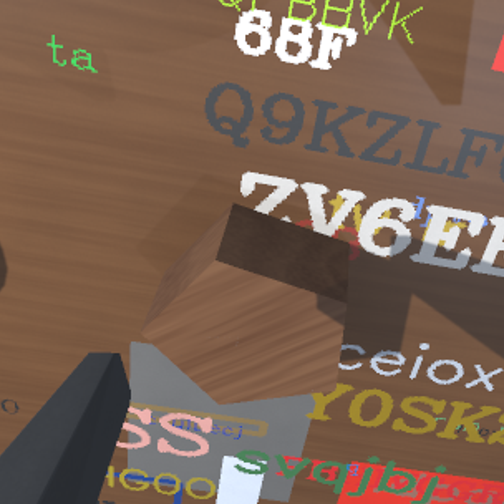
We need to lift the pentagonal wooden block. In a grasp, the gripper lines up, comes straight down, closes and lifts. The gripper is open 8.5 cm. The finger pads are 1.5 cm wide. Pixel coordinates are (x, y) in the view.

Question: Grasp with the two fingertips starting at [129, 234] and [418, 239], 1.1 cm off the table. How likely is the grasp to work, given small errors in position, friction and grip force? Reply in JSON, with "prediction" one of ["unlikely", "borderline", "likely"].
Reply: {"prediction": "unlikely"}
